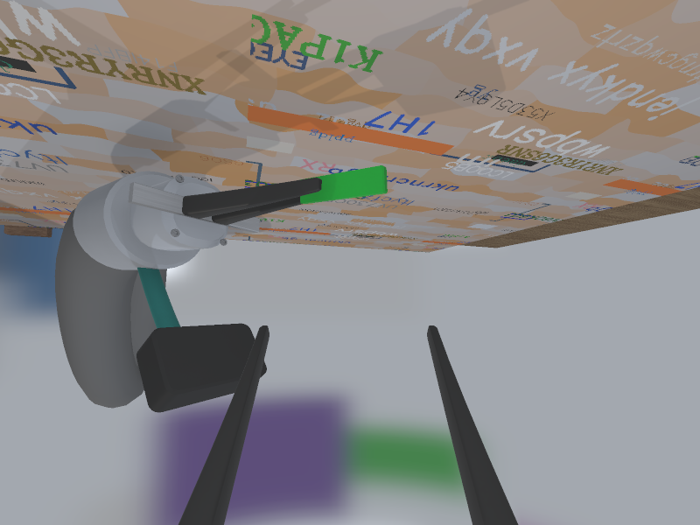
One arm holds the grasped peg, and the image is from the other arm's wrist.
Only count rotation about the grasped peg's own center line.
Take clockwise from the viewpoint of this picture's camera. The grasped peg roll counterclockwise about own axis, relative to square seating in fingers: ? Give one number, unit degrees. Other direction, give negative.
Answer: 12
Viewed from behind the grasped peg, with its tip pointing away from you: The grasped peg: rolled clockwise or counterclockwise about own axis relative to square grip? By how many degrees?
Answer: 12° clockwise
